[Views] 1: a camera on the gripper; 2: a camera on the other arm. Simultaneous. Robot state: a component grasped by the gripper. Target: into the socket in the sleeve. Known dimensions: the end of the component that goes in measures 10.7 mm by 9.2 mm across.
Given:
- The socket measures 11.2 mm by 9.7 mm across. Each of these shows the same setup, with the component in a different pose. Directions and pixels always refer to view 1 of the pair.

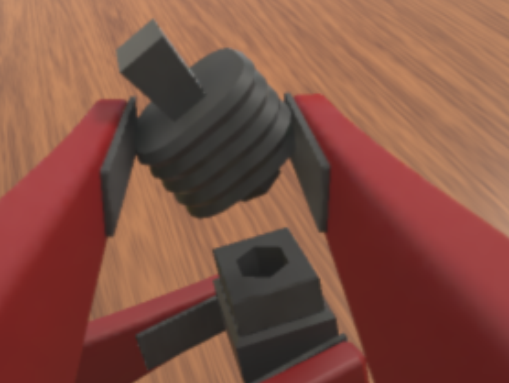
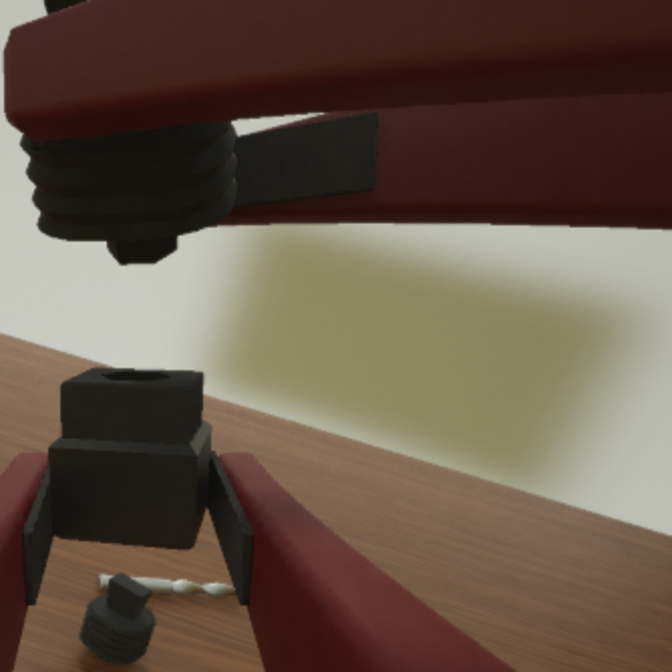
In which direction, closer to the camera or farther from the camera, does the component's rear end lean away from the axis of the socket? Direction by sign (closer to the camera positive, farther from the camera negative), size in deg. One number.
3
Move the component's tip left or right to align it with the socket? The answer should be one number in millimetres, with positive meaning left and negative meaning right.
3
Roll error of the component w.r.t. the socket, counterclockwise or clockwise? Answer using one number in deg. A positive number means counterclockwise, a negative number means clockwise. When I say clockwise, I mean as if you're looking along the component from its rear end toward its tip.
0
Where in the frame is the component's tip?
x=259, y=182

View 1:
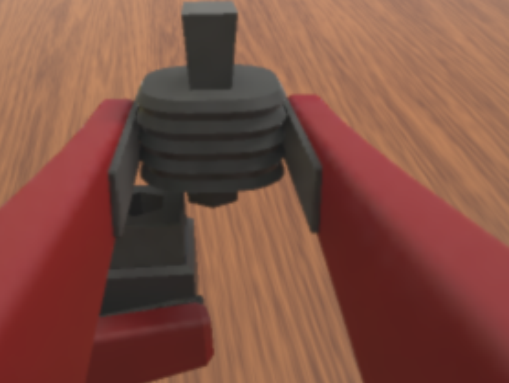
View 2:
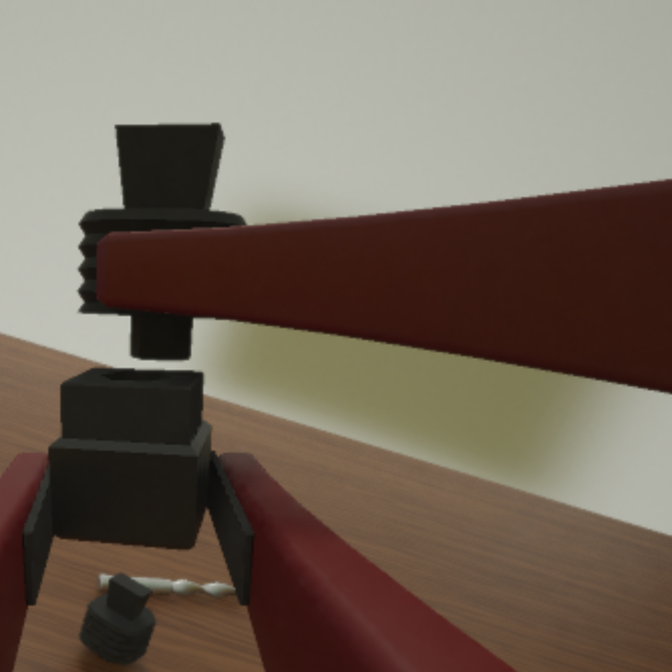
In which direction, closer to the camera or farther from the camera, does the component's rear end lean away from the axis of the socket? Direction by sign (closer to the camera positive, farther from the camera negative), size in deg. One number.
2
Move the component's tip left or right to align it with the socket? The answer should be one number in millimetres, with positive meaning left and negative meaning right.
14
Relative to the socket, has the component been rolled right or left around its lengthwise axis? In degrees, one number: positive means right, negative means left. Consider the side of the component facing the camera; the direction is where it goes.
0
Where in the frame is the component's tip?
x=212, y=196

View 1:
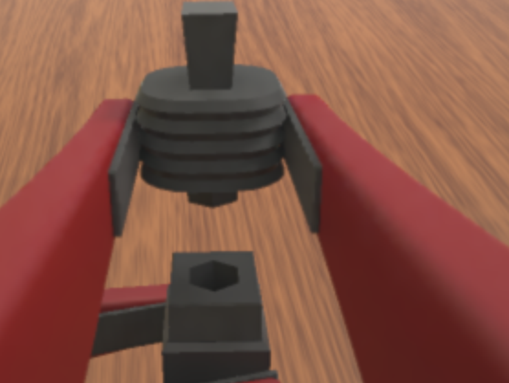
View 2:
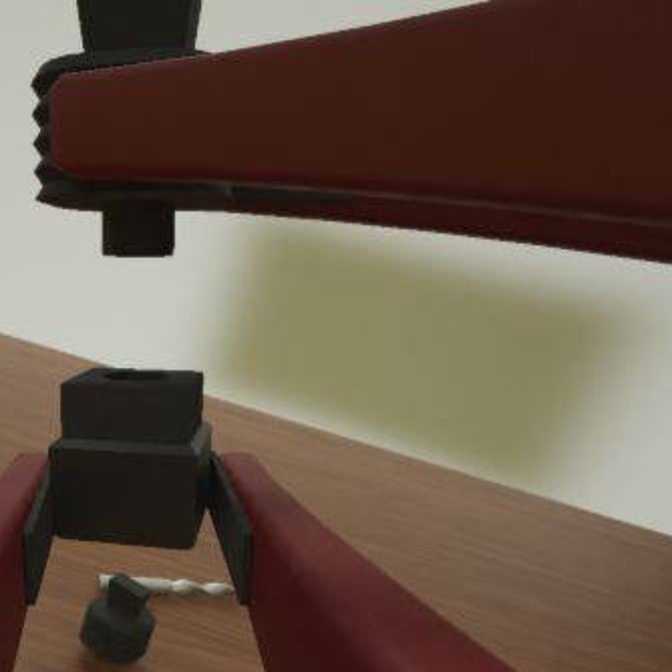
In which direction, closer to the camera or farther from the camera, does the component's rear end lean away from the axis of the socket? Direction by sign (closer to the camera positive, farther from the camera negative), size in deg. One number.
0
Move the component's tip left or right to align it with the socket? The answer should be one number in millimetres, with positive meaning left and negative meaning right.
0
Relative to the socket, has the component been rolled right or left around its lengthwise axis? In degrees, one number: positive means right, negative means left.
0
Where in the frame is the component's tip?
x=212, y=196

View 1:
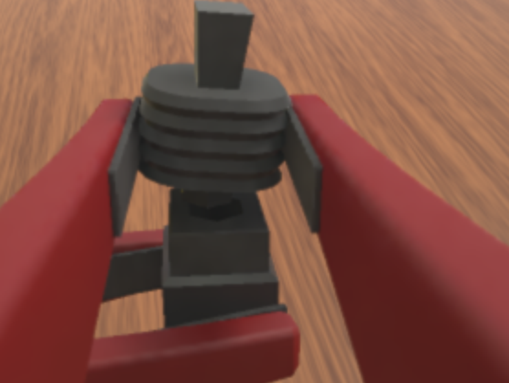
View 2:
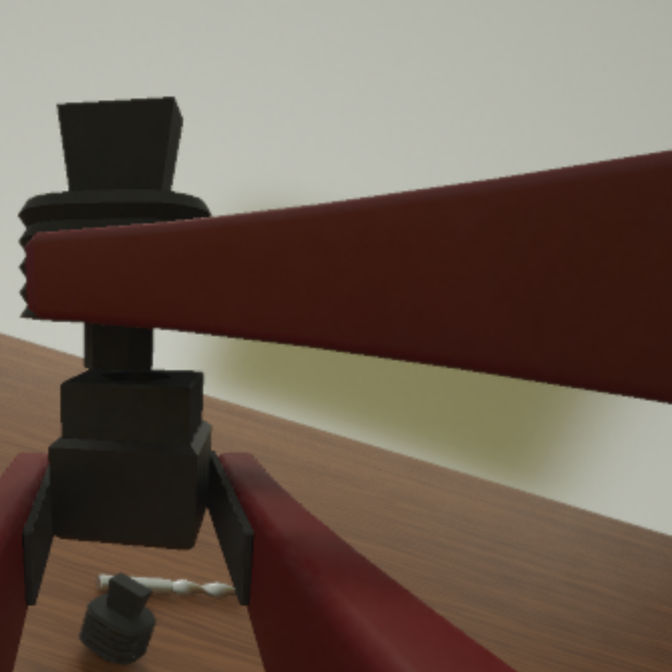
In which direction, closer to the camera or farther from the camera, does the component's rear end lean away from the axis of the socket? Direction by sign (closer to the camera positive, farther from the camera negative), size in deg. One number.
-1
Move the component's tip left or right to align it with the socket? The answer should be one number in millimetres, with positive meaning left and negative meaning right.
-2
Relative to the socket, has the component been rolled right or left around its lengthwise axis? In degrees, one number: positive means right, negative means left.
0
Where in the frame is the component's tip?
x=205, y=196

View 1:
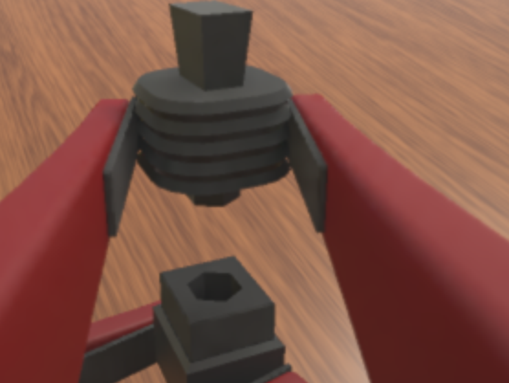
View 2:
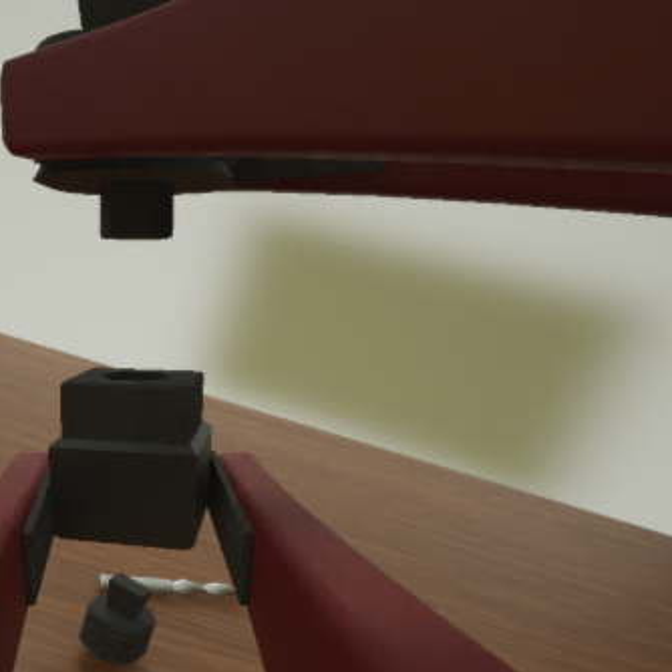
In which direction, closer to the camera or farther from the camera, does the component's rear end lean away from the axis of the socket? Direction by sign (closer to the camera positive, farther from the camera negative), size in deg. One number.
0
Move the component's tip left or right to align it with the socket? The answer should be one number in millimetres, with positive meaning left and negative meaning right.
0
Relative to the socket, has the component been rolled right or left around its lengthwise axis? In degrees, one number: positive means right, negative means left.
0
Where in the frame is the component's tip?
x=212, y=196
